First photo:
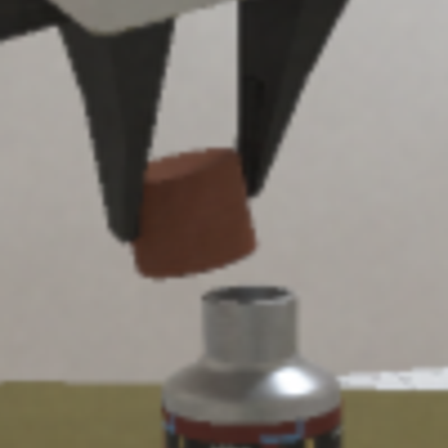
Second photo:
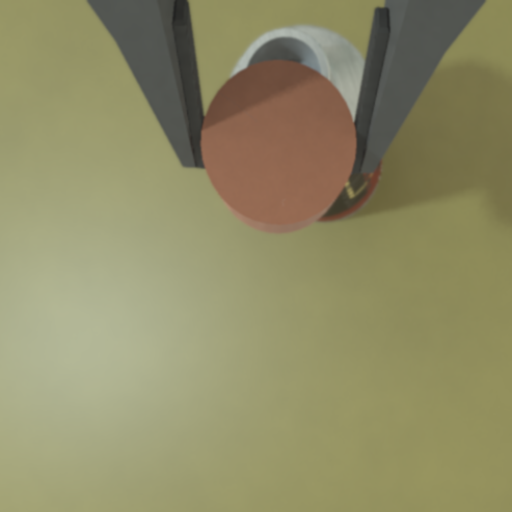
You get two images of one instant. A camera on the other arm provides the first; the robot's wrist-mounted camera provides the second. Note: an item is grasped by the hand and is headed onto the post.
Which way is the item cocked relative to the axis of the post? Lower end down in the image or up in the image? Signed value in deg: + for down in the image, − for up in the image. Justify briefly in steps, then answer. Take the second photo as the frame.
Lower end at x=278, y=167
20 mm back along its center line: x=278, y=146
If it were straight, that would be at x=256, y=141
The difference has a component of 5.2 px down in the image
At about 6.0 px/mm, that's 5.2 / 6.0 = 0.9 mm
Its back end leans asin(0.9 / 20) = 3° that way, so its lower end points up in the image
=> -3
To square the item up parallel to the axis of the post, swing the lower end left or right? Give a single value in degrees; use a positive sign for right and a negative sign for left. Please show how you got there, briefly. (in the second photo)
Lower end at x=278, y=167
20 mm back along its center line: x=278, y=146
If it were straight, that would be at x=256, y=141
The difference has a component of 21.9 px right
At about 5.59 px/mm, that's 21.9 / 5.59 = 3.9 mm
Its back end leans asin(3.9 / 20) = 11° that way, so its lower end points left
=> 11
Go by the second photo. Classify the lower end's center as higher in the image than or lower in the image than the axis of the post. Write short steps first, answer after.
Lower end at x=278, y=167, post at x=282, y=78
Gap along the axis ≈ 4.9 mm
Pushed straight on, it lands at x=282, y=172
Its miss has a component of 93.5 px down in the image
Scale that way ≈ 4.95 px/mm
Offset = 93.5 / 4.95 = 18.9 mm
=> lower
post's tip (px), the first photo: x=249, y=293
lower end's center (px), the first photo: x=197, y=259
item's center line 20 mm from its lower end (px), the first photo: x=177, y=170
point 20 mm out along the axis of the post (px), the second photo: x=261, y=37
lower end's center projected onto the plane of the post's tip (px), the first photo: x=198, y=281
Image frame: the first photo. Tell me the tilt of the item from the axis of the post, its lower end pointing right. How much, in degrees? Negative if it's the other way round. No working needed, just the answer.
11
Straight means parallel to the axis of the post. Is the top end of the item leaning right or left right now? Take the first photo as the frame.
Left
